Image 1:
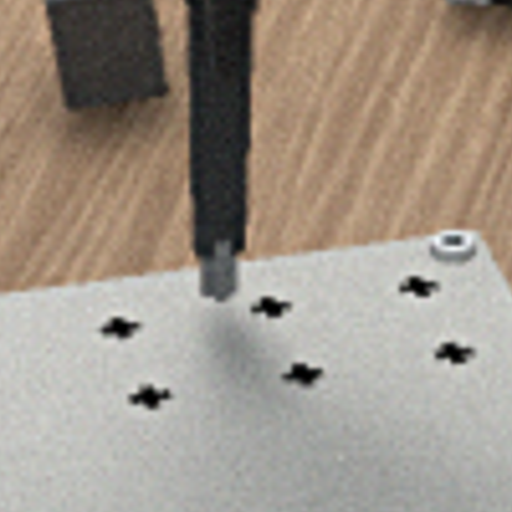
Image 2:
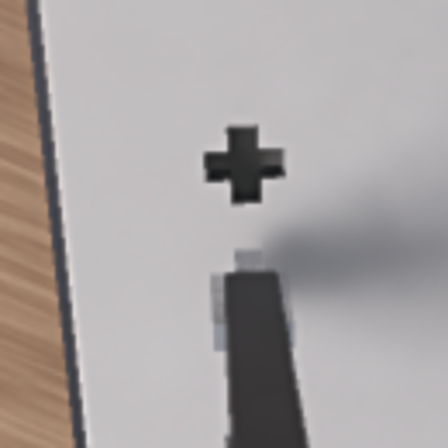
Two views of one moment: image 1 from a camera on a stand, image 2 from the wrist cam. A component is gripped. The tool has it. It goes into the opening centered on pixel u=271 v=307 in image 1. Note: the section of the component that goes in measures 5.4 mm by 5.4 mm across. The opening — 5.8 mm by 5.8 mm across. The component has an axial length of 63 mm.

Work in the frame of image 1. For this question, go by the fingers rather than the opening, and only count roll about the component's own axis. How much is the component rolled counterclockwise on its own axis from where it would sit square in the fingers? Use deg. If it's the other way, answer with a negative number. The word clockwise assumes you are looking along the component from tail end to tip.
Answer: 0

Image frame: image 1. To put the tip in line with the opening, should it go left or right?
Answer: Right

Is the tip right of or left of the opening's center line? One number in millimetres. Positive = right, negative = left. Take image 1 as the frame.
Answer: -7.5

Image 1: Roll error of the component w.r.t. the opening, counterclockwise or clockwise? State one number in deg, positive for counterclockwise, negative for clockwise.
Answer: -3

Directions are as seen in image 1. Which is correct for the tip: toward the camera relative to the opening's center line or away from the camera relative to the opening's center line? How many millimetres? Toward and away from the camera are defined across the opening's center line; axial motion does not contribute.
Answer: 1.7 mm toward

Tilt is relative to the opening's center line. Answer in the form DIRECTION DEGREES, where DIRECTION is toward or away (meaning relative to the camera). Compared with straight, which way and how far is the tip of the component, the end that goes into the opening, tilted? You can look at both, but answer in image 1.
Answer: away 2

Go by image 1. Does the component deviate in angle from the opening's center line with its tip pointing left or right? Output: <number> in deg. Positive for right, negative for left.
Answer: -1

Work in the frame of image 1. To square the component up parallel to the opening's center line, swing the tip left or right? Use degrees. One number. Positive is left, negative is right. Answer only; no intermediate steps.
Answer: -1

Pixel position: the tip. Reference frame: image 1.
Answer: [218, 291]

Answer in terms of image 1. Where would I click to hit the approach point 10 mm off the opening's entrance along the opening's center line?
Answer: [271, 248]

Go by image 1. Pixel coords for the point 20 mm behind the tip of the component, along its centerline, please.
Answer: [219, 174]

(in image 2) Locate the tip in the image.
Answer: [248, 285]

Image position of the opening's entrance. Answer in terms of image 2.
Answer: [244, 165]

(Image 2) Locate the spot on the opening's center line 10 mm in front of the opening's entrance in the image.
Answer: [244, 208]

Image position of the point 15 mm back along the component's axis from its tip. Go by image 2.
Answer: [256, 362]

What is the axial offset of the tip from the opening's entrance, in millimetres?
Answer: 3.8

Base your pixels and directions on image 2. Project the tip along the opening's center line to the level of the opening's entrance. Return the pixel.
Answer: [248, 267]

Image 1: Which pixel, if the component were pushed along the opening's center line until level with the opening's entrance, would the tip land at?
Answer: [218, 313]
